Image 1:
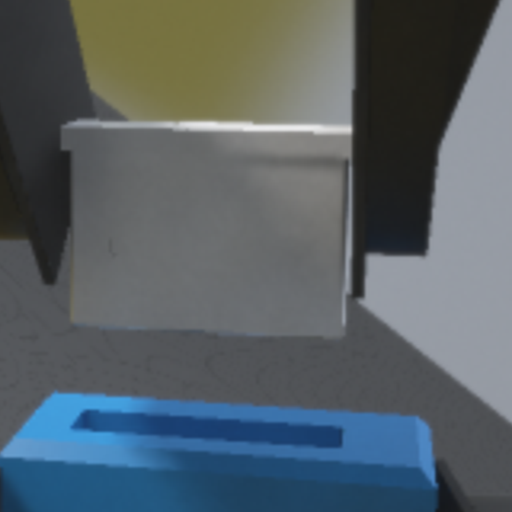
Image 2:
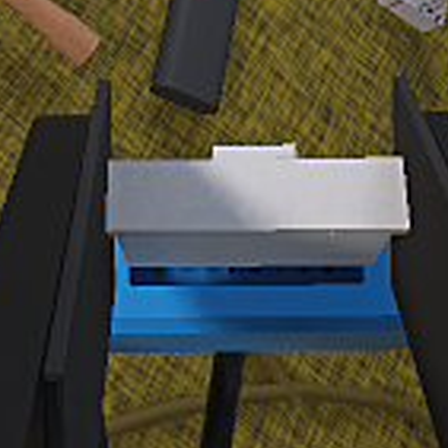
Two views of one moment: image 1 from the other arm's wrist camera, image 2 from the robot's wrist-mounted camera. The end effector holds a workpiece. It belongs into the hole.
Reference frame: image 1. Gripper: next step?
It's lined up and straight, so slide it straight in.
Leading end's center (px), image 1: x=207, y=326
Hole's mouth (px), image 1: x=206, y=428
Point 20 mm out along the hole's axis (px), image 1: x=209, y=200
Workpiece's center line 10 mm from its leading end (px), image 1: x=209, y=210
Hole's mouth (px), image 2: x=245, y=257
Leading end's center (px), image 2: x=248, y=238
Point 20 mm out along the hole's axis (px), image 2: x=253, y=211
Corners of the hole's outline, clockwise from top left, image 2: x=129, y=230, x=360, y=228, x=365, y=284, x=128, y=286
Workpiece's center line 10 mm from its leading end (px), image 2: x=253, y=213
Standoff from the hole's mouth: 9.1 mm
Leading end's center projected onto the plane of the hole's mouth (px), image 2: x=245, y=257
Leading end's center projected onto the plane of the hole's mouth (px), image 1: x=206, y=428
